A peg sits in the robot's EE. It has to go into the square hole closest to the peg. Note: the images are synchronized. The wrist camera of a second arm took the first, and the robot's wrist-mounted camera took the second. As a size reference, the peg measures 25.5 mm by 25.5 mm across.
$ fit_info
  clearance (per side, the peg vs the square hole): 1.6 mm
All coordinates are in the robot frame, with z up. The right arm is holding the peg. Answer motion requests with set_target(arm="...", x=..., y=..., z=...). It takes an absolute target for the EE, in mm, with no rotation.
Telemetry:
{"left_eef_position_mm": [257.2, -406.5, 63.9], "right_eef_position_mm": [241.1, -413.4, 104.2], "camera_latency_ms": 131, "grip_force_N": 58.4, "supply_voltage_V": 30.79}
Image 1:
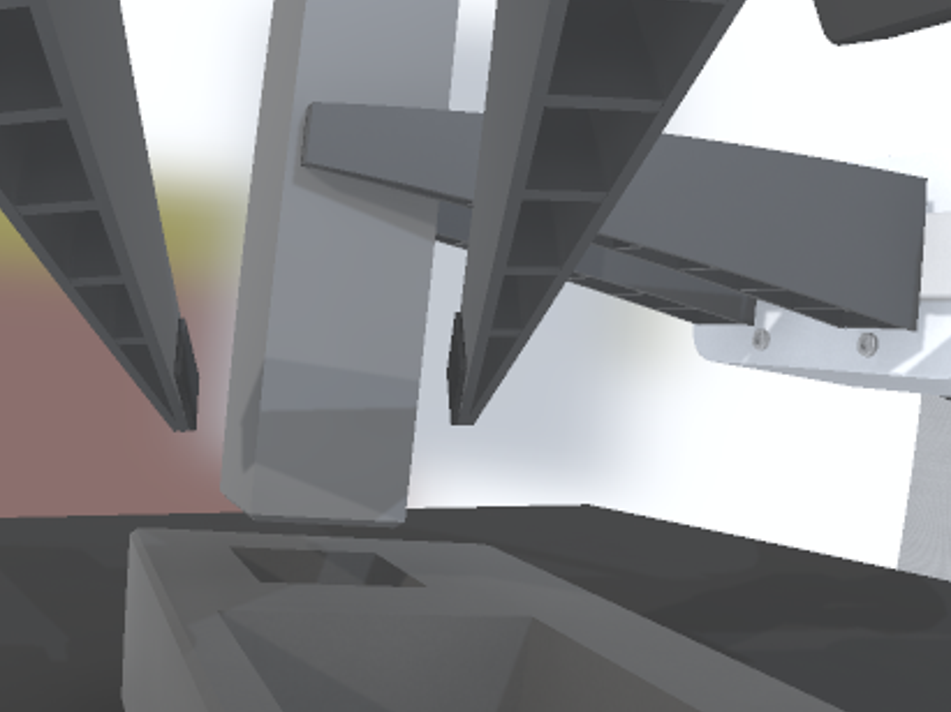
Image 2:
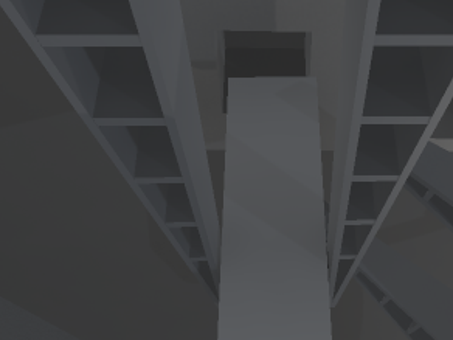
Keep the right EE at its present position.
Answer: set_target(arm="right", x=241.1, y=-413.4, z=104.2)
